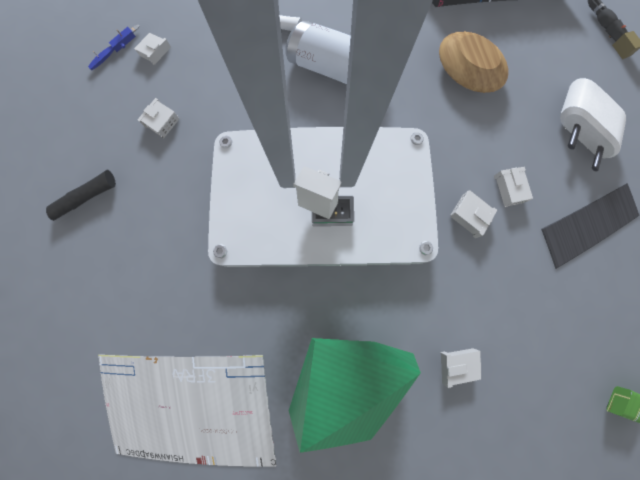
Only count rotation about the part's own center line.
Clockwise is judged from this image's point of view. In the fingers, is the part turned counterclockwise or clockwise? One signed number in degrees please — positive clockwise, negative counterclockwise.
26.5

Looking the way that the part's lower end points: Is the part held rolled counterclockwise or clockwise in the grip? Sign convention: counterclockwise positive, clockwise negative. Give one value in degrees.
-26.5
